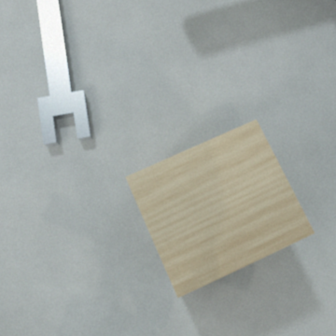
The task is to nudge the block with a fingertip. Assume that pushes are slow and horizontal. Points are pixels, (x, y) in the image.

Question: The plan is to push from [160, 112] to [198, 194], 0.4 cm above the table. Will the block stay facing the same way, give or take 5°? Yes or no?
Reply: Yes
